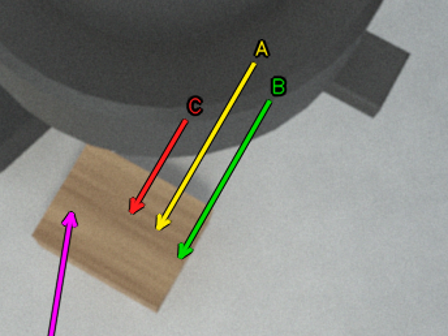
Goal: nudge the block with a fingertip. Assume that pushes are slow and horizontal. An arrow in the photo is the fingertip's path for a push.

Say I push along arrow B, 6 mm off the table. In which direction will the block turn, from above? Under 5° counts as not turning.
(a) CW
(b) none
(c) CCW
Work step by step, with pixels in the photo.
The push goes from (269, 101) to (180, 256).
In the photo, it goes mostly down.
The center of mass is at (124, 228).
The push's line passes right of the center of mass.
Pushing down, right of the center of mass, turns it clockwise.
Answer: a
